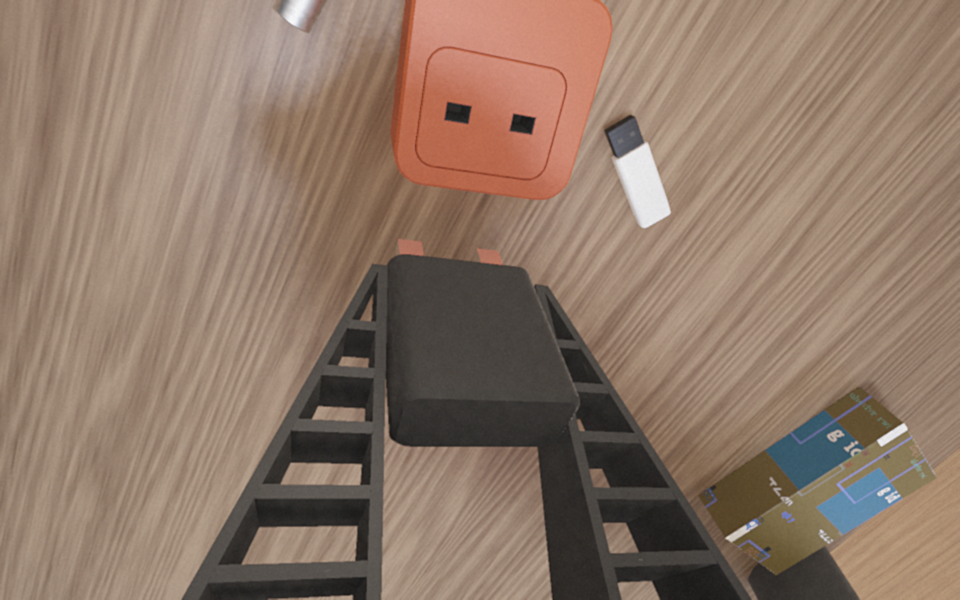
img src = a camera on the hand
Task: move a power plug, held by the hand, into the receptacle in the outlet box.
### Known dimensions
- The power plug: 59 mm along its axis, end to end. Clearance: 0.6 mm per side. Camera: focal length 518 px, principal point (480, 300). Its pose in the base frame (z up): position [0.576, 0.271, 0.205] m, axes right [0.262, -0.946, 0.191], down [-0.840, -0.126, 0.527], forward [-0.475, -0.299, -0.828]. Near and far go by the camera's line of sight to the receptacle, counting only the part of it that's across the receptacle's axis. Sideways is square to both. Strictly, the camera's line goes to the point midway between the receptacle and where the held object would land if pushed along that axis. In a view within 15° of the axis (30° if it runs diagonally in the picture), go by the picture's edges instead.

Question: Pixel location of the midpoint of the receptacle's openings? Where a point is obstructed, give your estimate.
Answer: (490, 118)
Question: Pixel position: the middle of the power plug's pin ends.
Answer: (447, 250)
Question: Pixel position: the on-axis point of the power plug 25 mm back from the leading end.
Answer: (461, 309)
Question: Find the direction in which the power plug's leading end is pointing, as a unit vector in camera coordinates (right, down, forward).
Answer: [-0.18, -0.64, 0.74]
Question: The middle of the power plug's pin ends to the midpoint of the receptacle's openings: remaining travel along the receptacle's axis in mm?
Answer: 41.7 mm
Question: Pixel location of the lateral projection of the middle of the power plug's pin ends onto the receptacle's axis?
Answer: (524, 157)
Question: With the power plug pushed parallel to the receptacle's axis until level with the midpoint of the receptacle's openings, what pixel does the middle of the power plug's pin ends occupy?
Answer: (430, 195)
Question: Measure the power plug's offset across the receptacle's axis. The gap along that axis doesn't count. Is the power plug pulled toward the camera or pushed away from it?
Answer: pushed
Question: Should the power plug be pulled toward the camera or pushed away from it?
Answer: pulled
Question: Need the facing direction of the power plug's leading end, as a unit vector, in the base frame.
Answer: [0.14, 0.03, -0.99]
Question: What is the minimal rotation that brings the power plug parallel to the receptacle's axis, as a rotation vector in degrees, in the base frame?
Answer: [-2, 8, 0]
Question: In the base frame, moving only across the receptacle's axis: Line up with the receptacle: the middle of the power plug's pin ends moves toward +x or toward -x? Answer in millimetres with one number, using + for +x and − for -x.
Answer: 29.4
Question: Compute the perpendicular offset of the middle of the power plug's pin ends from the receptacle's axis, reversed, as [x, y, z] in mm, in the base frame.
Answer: [29.4, -13.5, 0.0]
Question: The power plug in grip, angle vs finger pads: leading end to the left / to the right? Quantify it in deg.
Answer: Left, 2°
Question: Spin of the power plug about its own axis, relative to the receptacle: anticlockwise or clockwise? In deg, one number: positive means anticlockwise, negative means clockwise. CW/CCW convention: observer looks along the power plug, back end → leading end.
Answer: -2
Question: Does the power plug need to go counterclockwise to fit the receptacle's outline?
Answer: Yes
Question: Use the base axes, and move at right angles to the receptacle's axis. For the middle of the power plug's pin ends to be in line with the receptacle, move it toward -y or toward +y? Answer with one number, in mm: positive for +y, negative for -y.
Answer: -13.5
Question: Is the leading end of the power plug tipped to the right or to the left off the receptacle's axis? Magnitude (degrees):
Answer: Right, 4°
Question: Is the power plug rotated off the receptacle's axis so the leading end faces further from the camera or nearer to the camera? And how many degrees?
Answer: Nearer, 7°
